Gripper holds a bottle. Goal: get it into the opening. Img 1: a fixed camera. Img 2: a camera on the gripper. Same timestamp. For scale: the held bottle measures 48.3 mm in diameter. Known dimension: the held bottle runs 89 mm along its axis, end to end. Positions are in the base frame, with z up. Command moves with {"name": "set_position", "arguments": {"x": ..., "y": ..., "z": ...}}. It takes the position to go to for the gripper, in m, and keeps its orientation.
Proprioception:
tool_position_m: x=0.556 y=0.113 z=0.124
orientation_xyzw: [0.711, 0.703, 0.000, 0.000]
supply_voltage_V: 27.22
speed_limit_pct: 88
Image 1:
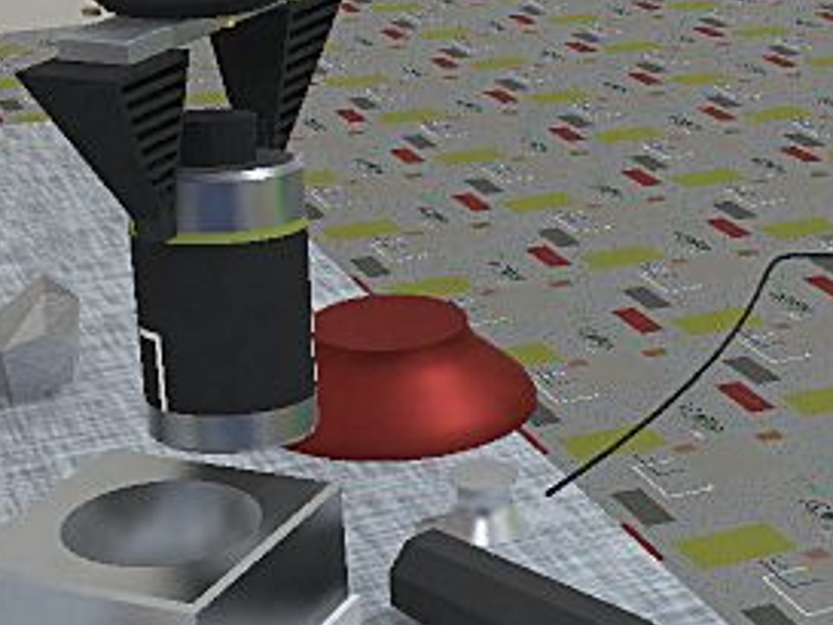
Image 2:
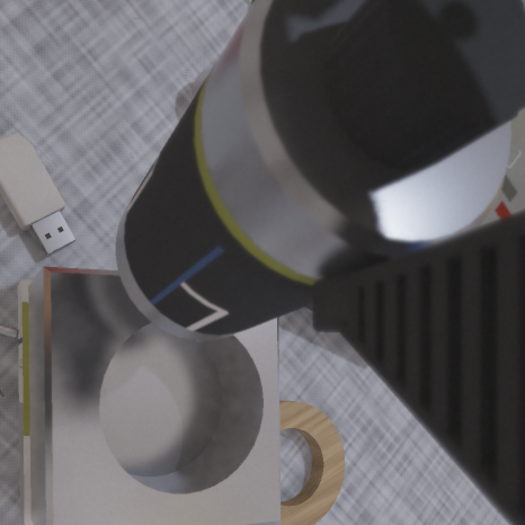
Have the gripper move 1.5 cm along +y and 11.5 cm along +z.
{"name": "set_position", "arguments": {"x": 0.556, "y": 0.128, "z": 0.239}}
